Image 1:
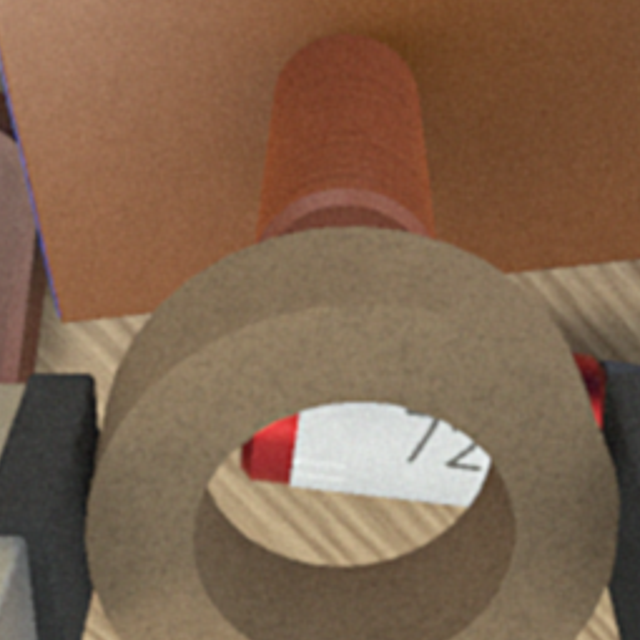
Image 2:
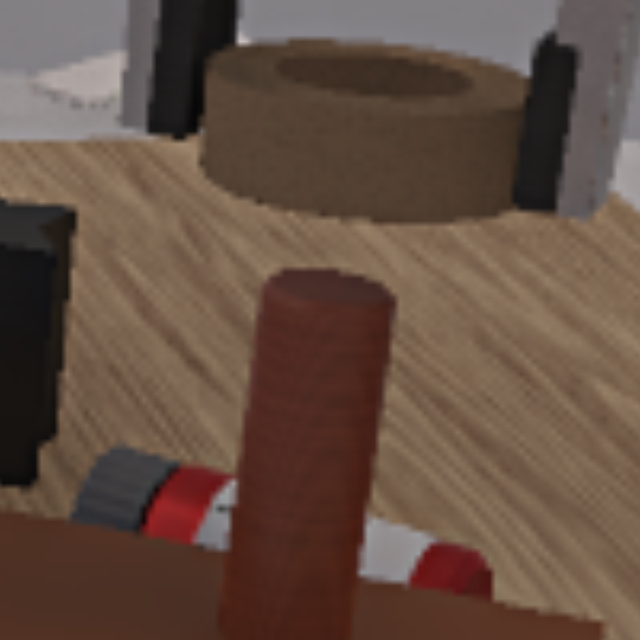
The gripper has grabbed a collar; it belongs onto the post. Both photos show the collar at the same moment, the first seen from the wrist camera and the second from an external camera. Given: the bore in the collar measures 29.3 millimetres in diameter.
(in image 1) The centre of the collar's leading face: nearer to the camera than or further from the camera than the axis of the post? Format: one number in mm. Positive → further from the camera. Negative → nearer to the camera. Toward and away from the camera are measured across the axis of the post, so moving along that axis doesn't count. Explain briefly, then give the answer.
Image 1: leading end at (346,446), post at (345,280)
Image 2: leading end at (365,180), post at (330,286)
Let g be the gap along the axis, d the offset away from image 1's camera, and s the offset to the right in image 1
s ≈ 0.1 mm
In image 1 it looks 16.5 mm out along the axis: 0.45 g + 0.89 d = 16.5
In image 2 it looks 15.9 mm out along the axis: 0.96 g + 0.28 d + 0.07 s = 15.9
Solving: g = 13.1 mm, d = 11.9 mm
=> +11.9
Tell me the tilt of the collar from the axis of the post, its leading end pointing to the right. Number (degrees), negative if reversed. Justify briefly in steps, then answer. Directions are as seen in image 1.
Leading end at (346,446)
10 mm back along its center line: (351,504)
If it were straight, that would be at (346,504)
The difference has a component of 5.3 px to the right
At about 10.63 px/mm, that's 5.3 / 10.63 = 0.5 mm
Its back end leans asin(0.5 / 10) = 3° that way, so its leading end points to the left
=> -3
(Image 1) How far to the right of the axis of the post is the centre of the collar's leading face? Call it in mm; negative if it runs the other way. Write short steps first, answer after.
Leading end at (346,446), post at (345,280)
Gap along the axis ≈ 13.2 mm
Pushed straight on, it lands at (346,379)
Its miss has a component of 0.9 px to the right
Scale that way ≈ 9.42 px/mm
Offset = 0.9 / 9.42 = 0.1 mm
=> +0.1
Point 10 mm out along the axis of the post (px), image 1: (345,326)
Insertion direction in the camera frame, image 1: [0.00, -0.44, 0.90]
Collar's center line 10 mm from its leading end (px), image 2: (370,113)
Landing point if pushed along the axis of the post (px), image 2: (353,266)
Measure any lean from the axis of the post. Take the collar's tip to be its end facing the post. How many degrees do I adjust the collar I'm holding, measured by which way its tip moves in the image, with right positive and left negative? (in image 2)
-3°
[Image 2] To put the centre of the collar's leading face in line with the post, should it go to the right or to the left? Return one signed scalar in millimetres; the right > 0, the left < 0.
-2.9
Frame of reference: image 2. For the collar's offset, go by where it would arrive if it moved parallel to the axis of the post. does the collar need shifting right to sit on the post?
no
